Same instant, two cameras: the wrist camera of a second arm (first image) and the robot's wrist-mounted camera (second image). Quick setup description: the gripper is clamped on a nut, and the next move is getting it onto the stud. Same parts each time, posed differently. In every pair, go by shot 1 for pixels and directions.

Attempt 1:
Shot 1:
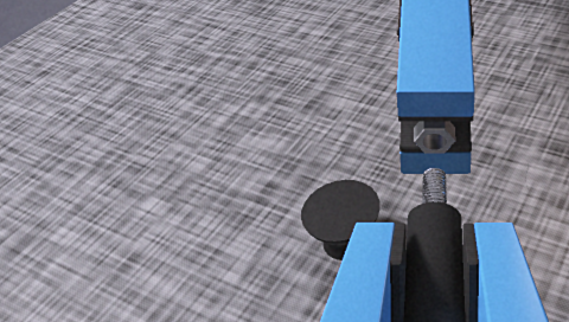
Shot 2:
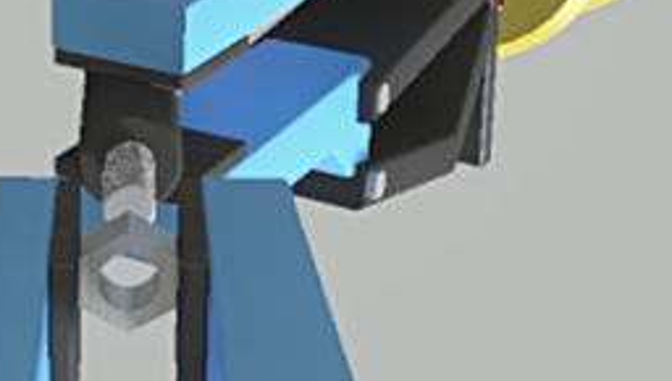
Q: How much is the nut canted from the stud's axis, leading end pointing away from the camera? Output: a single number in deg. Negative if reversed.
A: 0
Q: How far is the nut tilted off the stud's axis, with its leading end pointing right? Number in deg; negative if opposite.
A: 0

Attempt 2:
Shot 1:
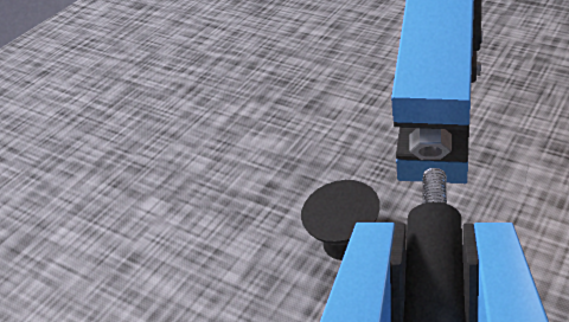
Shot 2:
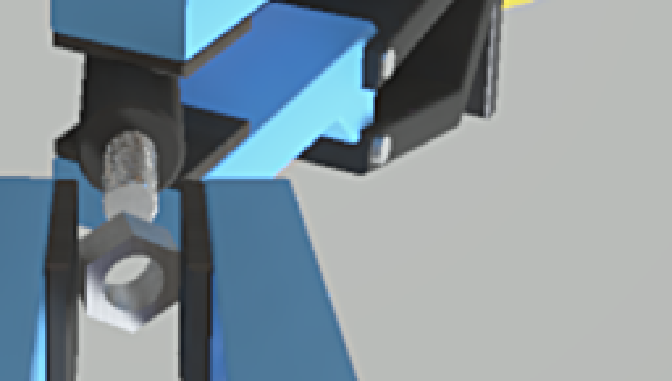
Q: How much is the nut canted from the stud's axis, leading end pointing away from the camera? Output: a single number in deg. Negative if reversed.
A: 15
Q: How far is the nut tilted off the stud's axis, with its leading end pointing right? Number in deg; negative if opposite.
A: 1

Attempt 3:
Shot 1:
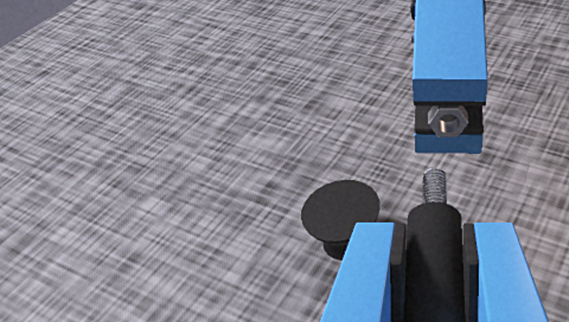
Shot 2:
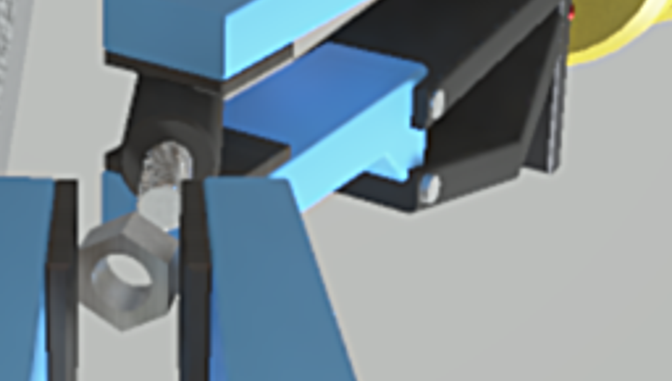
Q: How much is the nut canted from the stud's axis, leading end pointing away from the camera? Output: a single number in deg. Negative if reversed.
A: -11
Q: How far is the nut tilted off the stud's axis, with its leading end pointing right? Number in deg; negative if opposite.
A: 2

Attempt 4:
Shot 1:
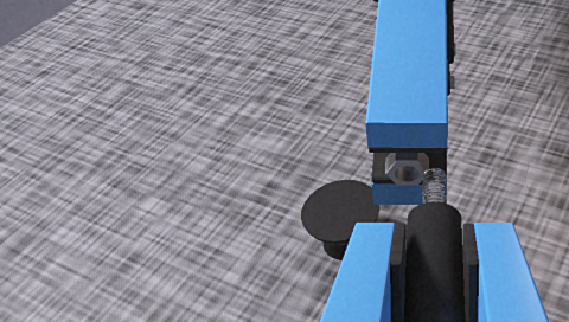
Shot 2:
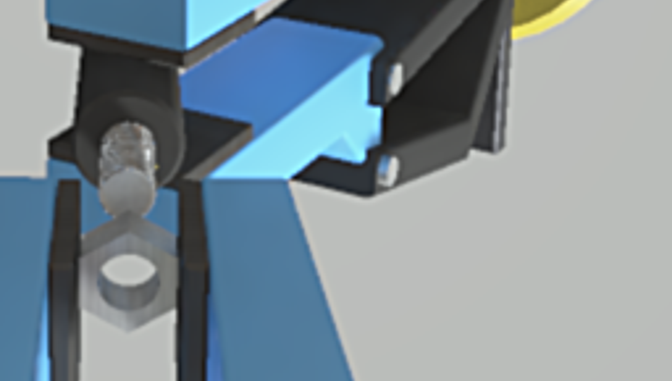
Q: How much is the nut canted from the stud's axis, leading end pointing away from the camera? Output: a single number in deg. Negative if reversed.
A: 0
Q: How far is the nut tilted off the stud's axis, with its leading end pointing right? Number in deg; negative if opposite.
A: 1

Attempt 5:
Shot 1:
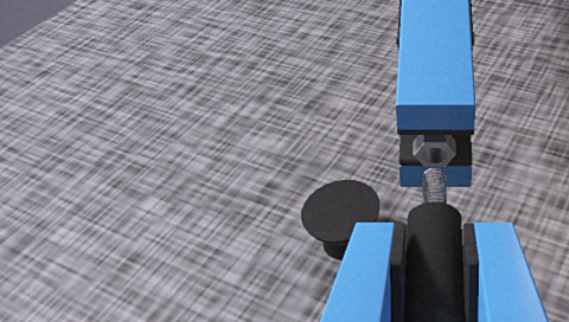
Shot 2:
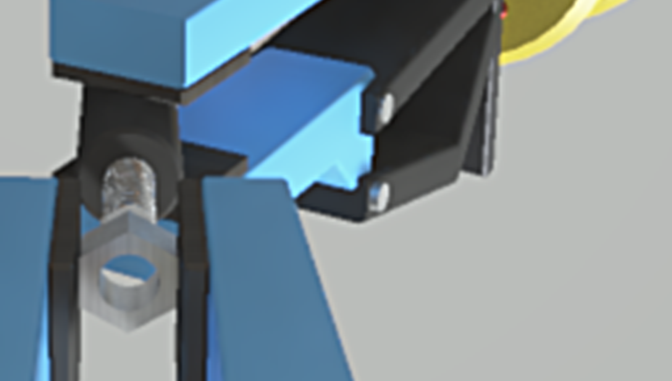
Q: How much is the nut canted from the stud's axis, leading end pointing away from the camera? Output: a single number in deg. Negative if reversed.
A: 0
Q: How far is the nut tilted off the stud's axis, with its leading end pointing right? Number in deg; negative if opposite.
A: 0
